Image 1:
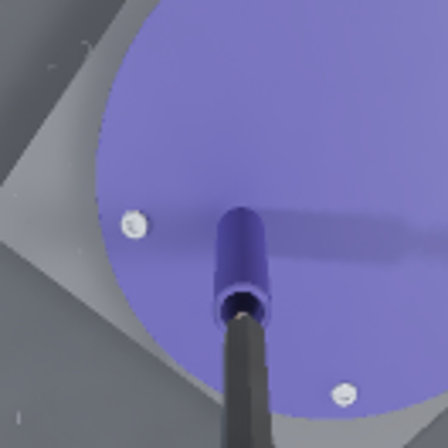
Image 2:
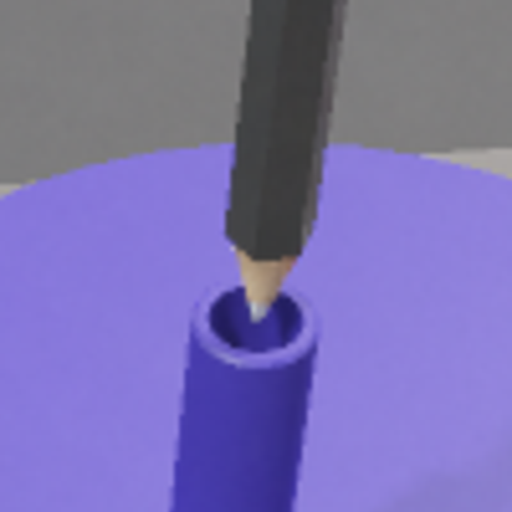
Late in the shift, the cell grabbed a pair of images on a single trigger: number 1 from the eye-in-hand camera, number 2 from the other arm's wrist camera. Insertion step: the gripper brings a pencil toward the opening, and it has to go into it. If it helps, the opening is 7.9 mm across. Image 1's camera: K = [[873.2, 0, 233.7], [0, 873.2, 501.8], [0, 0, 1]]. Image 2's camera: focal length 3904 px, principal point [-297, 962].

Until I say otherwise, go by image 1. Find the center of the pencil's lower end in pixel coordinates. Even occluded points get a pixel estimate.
[243, 313]
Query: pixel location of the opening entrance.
[242, 312]
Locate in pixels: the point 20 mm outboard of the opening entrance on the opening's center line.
[243, 360]
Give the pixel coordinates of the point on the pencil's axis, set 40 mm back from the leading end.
[245, 422]
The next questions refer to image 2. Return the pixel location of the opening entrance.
[256, 318]
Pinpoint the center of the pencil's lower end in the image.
[258, 317]
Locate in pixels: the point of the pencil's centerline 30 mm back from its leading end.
[295, 30]
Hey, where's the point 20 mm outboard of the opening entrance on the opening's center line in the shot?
[279, 132]
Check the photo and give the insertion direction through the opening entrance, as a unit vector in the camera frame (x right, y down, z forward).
[0.02, 0.60, 0.80]
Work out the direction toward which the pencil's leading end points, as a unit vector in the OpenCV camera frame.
[0.02, 0.60, 0.80]
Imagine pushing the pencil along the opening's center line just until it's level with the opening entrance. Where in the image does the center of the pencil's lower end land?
[258, 318]
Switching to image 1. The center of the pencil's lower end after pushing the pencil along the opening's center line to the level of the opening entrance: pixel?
[243, 312]
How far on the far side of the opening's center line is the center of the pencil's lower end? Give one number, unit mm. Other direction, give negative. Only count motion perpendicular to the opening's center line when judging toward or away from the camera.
+0.1
